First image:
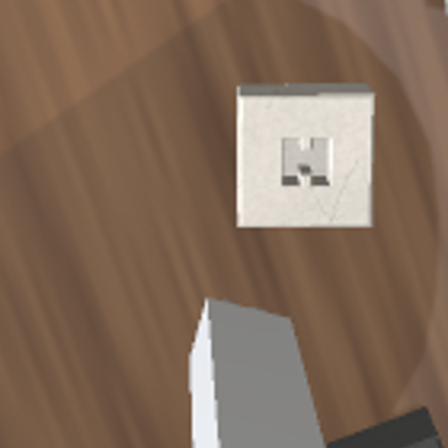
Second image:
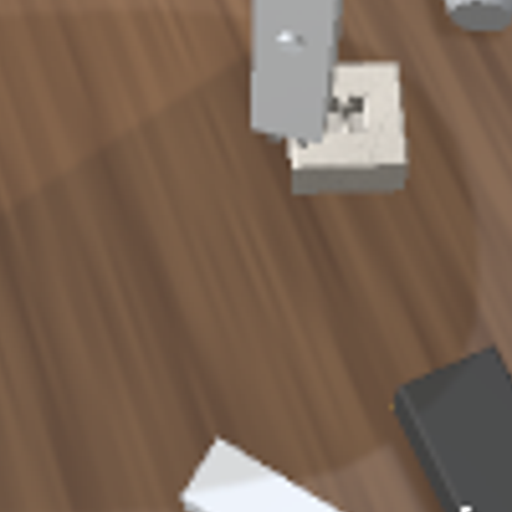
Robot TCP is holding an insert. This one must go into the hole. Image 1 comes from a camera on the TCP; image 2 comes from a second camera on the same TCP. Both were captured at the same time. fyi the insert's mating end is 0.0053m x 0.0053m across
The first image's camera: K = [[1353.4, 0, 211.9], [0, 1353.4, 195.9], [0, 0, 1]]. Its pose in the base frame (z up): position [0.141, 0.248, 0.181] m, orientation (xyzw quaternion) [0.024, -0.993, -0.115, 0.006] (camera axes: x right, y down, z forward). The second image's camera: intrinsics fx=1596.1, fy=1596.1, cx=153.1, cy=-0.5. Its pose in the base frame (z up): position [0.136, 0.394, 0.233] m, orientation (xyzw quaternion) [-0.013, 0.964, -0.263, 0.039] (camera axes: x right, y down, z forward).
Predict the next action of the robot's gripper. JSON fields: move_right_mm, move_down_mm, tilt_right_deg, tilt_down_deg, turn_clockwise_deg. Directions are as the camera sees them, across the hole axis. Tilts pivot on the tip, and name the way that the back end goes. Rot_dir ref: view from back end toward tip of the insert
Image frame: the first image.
{"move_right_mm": 9.4, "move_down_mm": -13.9, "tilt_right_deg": -1, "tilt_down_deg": 0, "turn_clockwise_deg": -15}
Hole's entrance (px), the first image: (306, 162)
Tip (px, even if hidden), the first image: (237, 322)
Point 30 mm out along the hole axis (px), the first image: (327, 219)
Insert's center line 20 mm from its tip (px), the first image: (247, 385)
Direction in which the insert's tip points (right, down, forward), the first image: [-0.03, -0.23, 0.97]
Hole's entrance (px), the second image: (346, 113)
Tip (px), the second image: (290, 131)
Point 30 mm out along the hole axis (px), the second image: (354, 16)
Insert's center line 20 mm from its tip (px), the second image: (295, 62)
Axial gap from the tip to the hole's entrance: 23 mm
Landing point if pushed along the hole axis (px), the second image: (289, 198)
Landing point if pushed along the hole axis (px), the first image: (233, 266)

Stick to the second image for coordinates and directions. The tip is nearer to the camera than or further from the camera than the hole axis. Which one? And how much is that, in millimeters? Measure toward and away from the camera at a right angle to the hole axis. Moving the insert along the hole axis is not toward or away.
15 mm nearer

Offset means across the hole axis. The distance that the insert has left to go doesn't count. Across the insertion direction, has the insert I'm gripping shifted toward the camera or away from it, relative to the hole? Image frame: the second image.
It has shifted toward the camera.
